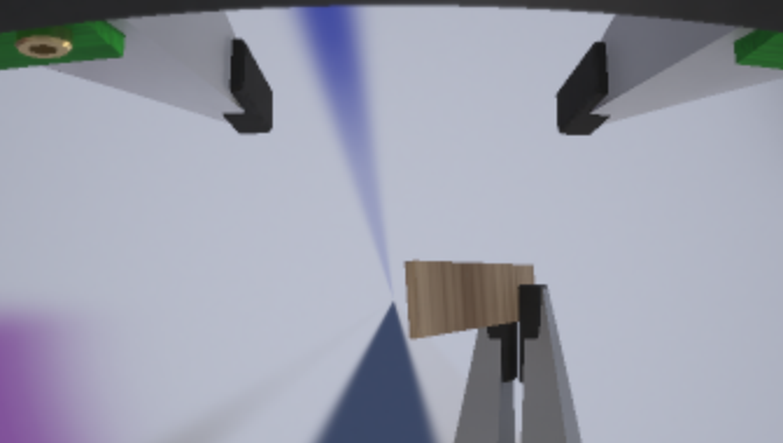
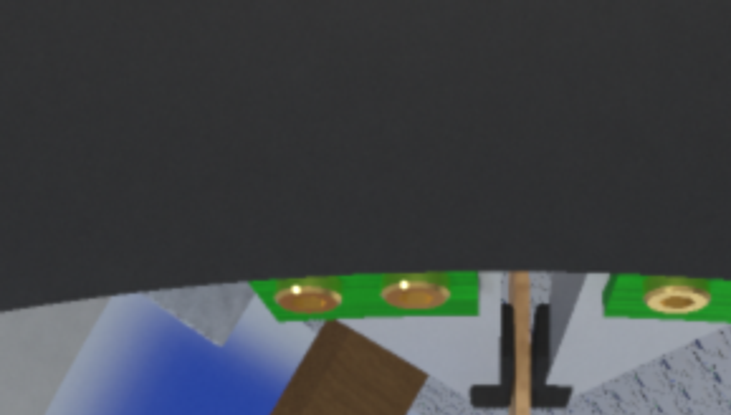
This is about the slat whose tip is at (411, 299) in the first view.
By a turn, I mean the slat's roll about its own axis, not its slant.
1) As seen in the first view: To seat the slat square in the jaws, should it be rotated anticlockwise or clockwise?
clockwise
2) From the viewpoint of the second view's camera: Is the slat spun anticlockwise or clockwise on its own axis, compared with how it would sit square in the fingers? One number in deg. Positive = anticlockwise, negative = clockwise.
-3
